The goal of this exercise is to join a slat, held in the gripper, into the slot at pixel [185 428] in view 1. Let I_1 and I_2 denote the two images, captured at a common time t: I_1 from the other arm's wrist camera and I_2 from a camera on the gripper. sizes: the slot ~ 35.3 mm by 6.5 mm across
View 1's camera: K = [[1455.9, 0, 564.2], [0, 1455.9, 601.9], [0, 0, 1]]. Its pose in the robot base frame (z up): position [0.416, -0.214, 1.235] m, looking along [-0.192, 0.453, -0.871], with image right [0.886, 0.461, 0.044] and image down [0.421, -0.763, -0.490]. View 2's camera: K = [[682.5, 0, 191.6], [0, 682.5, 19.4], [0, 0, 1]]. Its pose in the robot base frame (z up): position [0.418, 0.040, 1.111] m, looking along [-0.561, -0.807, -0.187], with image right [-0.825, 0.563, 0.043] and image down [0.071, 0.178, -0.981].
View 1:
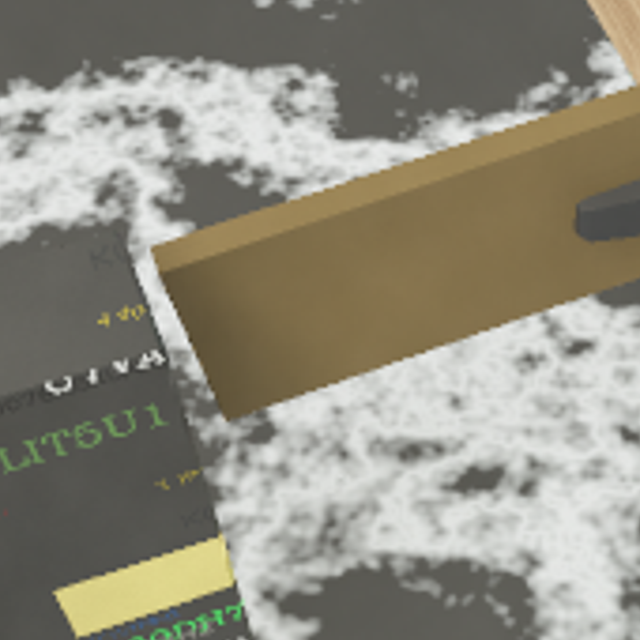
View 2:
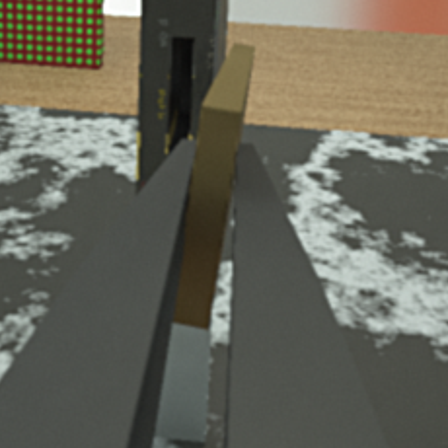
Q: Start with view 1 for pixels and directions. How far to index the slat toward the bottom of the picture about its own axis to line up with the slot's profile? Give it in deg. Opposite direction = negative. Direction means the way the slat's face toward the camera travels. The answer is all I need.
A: 5

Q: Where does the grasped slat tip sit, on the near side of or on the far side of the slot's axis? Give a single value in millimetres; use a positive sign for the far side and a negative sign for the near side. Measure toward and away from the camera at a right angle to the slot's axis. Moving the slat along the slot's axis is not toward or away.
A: 10.1

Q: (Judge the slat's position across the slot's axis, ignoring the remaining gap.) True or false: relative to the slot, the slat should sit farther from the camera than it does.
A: False

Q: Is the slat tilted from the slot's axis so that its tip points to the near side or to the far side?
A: Far side

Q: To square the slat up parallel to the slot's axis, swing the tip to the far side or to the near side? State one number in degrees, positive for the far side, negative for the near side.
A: -6

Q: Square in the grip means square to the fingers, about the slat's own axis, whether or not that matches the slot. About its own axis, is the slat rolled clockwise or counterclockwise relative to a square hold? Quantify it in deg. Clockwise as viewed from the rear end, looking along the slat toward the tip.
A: 5 deg clockwise

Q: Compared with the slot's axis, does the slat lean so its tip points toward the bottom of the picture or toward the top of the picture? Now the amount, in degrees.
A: 2 deg down

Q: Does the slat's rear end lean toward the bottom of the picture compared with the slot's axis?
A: No

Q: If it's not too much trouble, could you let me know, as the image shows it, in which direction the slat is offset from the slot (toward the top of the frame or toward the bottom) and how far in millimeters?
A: Toward the top of the frame, 12.8 mm

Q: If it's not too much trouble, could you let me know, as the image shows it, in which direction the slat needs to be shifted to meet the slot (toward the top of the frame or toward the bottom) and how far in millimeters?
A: Toward the bottom of the frame, 12.8 mm
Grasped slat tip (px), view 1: [189, 339]
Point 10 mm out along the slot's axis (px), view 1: [248, 408]
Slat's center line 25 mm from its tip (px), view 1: [338, 288]
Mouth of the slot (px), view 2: [180, 96]
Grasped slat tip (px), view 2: [235, 105]
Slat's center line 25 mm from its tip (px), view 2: [230, 124]
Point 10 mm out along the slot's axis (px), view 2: [177, 106]
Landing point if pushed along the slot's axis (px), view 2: [236, 99]
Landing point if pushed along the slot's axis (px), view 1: [155, 349]
